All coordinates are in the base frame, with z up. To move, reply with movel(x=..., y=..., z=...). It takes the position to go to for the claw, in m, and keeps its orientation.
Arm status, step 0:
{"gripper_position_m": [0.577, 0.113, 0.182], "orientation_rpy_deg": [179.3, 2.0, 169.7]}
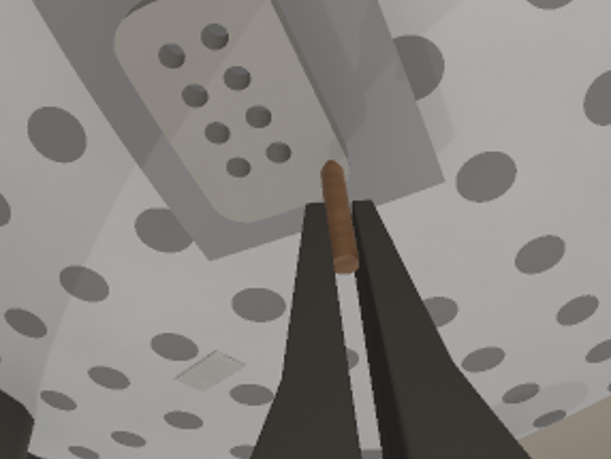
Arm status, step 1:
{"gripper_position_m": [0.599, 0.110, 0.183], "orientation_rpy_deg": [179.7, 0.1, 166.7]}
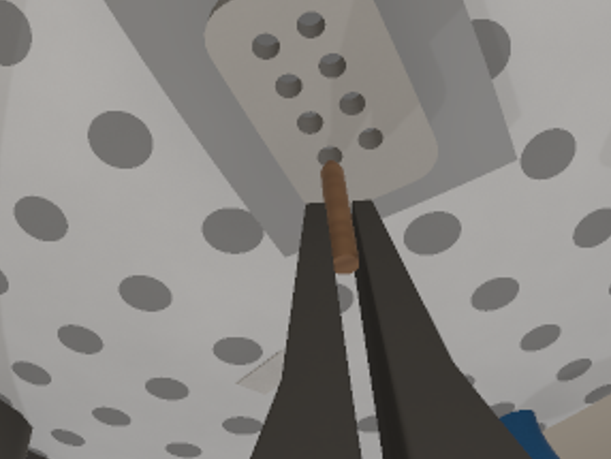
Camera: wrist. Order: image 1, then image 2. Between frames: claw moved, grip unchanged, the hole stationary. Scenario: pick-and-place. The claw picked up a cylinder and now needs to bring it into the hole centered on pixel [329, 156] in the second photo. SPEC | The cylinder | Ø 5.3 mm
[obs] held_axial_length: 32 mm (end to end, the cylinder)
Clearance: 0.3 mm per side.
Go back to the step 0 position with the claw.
movel(x=0.577, y=0.113, z=0.182)

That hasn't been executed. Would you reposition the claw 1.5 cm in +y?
movel(x=0.599, y=0.125, z=0.183)

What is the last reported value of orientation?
[179.7, 0.1, 166.7]
